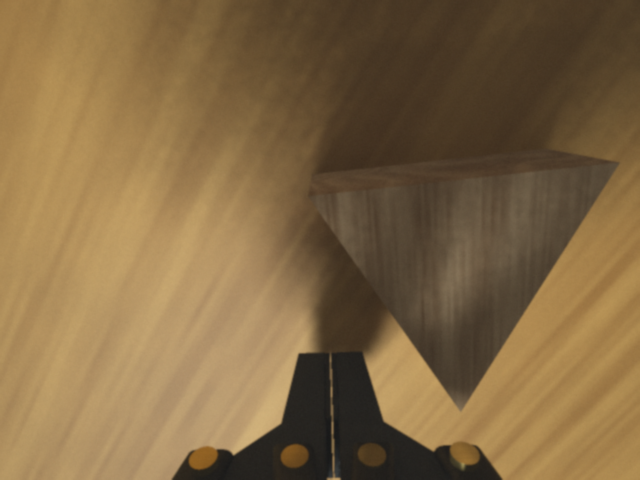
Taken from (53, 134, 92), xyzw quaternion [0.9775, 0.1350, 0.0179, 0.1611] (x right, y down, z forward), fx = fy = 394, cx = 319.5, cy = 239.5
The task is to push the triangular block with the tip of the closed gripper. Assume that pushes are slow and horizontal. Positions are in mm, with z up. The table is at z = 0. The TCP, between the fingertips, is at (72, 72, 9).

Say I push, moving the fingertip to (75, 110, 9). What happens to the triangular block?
It slides, and turns clockwise by about 20° (seen from above).

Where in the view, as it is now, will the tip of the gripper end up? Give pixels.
(391, 243)
